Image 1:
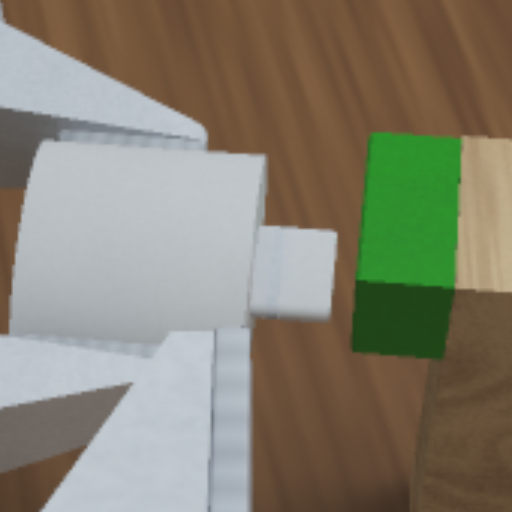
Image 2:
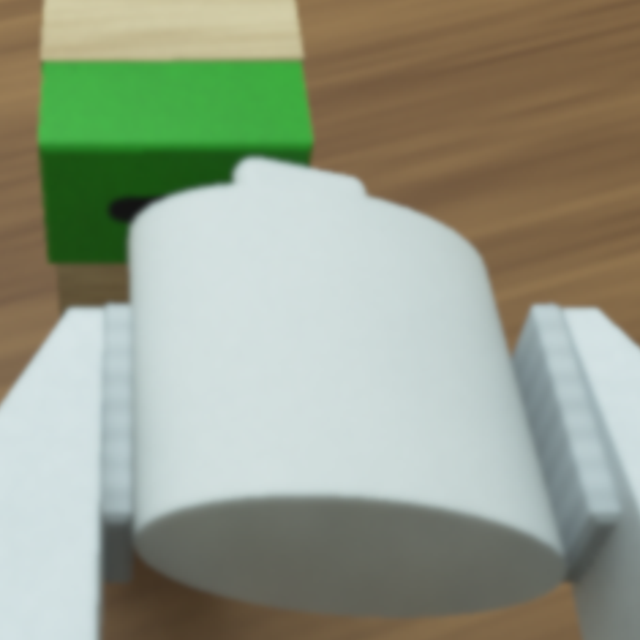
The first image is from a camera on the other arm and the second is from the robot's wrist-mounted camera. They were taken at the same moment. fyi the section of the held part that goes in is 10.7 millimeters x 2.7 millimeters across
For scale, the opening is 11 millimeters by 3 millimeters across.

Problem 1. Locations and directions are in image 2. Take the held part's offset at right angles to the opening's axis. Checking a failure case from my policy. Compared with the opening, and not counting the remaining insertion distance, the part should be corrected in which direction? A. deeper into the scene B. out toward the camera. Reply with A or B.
A

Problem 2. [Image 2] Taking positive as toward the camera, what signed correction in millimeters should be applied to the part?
-4.2 mm

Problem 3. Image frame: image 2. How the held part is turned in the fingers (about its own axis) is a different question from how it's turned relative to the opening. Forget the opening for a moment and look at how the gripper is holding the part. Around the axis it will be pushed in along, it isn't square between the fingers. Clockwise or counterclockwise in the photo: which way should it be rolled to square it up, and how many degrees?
counterclockwise, 15.0 degrees

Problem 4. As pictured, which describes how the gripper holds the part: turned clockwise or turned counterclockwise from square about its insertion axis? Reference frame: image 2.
It's held turned clockwise from square.

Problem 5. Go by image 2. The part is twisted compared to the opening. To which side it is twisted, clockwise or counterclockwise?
Clockwise

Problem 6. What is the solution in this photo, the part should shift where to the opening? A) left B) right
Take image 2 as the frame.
A

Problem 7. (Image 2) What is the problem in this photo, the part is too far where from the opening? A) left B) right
B
